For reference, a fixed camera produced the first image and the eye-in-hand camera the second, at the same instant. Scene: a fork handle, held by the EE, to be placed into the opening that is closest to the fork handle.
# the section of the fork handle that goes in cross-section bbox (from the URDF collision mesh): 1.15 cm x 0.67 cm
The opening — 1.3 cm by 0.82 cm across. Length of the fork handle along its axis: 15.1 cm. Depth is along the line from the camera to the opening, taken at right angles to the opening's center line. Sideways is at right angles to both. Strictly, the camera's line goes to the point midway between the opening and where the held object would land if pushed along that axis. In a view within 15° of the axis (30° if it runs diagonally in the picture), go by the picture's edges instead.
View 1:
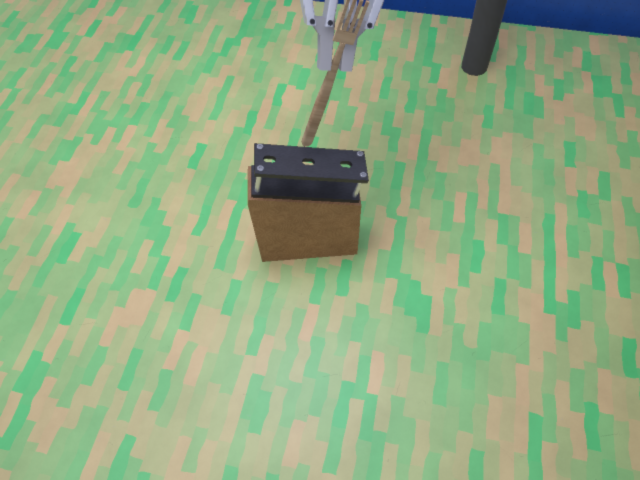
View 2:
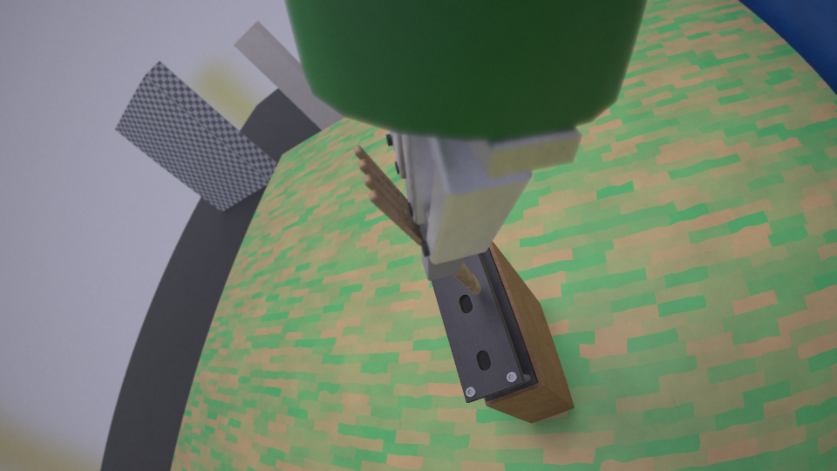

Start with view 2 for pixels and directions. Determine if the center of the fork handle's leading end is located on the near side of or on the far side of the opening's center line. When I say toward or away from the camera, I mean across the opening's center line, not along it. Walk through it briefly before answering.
View 2: leading end at x=475, y=287, opening at x=465, y=303
View 1: leading end at x=305, y=145, opening at x=308, y=161
Let g be the gap along the axis, d the offset away from view 2's camera, and s the offset downward in view 2
s ≈ -12.4 mm
In view 2 it looks -0.8 mm out along the axis: 0.45 g + 0.89 d + 0.05 s = -0.8
In view 1 it looks 14.7 mm out along the axis: 0.66 g - 0.62 d - 0.44 s = 14.7
Solving: g = 9.4 mm, d = -4.9 mm
Answer: Near side

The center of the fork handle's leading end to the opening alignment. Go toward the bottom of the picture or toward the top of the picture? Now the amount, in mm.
Down, 12.4 mm

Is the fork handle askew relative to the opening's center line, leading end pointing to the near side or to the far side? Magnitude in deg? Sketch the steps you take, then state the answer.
If it were straight, the fork handle would be seen about 27° from end-on
It's seen about 16° from end-on
Its back end leans 27 - 16 = 11° to the near side, so its leading end points to the far side
Answer: Far side, 11 degrees

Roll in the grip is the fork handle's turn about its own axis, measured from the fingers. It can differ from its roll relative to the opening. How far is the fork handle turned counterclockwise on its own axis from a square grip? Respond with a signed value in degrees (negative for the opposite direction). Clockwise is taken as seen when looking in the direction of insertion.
+1
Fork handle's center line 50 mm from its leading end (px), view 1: x=320, y=103
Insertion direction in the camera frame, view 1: [-0.19, 0.51, 0.84]
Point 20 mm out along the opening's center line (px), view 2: x=452, y=297
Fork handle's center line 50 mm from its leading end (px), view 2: x=456, y=267
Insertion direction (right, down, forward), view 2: [0.52, 0.34, 0.78]
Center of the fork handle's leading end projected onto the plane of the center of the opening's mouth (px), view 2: x=481, y=290
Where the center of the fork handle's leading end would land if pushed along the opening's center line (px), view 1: x=303, y=151

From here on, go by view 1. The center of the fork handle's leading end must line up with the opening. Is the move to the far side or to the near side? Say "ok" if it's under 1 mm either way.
Near side

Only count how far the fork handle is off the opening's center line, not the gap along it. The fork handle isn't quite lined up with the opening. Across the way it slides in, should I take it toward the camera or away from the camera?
toward
